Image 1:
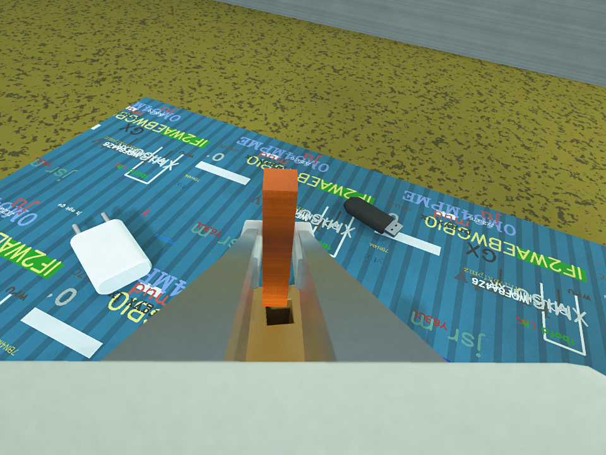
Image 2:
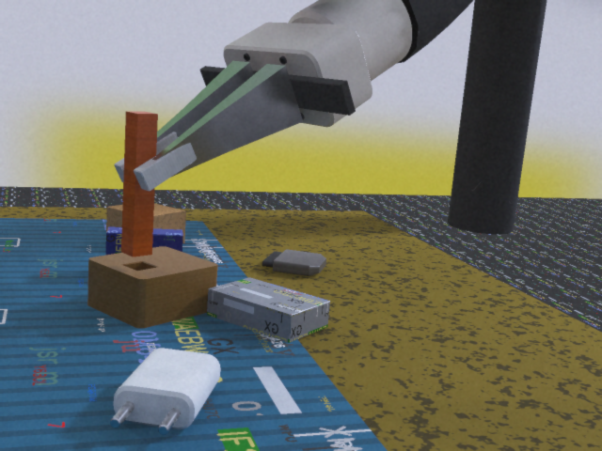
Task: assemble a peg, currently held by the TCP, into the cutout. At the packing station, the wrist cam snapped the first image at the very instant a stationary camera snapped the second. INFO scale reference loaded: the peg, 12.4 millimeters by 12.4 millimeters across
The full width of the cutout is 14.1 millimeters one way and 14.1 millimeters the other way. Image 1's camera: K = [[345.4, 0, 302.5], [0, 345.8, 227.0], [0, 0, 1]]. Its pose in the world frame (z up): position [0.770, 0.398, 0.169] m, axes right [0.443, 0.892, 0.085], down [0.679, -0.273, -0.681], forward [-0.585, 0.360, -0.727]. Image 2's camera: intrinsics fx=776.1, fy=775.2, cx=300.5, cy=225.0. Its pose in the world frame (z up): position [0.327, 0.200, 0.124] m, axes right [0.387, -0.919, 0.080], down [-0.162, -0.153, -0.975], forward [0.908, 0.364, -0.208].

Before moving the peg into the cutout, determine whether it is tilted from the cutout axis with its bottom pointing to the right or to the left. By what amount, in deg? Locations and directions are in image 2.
0 degrees

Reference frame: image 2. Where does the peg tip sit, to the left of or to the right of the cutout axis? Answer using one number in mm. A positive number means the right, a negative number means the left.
-2

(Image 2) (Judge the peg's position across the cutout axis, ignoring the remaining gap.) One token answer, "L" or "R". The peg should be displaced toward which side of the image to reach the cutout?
R

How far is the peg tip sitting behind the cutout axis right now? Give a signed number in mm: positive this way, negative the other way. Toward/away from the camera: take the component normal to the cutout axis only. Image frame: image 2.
-5

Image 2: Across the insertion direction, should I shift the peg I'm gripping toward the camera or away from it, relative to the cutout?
I should shift it away from the camera.

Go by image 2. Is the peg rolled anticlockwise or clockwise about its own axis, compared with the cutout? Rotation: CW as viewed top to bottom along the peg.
Clockwise

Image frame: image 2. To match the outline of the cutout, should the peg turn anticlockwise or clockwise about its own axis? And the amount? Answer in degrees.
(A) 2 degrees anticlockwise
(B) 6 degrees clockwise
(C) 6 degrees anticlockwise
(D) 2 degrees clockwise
C

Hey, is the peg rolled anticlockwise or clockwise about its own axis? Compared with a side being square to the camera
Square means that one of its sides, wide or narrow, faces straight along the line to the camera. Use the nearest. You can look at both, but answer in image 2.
Anticlockwise

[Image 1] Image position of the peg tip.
(274, 296)

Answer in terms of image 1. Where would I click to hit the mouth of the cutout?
(279, 311)

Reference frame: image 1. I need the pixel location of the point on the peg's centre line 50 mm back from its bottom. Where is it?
(278, 232)

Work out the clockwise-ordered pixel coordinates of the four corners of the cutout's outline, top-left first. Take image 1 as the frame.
(265, 301), (291, 299), (294, 322), (267, 324)

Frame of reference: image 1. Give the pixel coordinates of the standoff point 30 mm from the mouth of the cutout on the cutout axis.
(281, 279)

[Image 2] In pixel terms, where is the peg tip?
(136, 253)

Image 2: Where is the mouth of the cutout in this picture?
(140, 265)

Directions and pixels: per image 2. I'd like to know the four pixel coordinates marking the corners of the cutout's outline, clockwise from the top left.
(122, 264), (142, 261), (157, 266), (137, 270)

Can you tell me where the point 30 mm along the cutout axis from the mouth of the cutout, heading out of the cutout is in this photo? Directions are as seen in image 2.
(142, 214)

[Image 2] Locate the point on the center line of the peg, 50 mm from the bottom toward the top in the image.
(139, 164)

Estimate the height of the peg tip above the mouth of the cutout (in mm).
8 mm

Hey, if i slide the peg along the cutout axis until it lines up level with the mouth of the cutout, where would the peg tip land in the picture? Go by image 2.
(136, 267)

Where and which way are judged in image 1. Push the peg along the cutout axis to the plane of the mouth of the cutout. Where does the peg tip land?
(274, 304)
